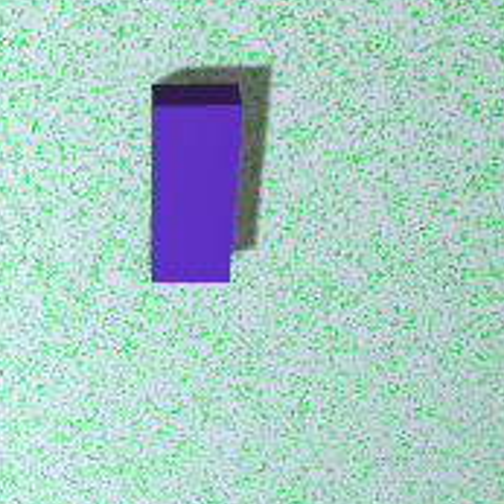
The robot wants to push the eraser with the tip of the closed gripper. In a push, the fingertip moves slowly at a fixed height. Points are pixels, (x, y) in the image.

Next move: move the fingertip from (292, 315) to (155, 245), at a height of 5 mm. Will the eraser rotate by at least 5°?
Yes
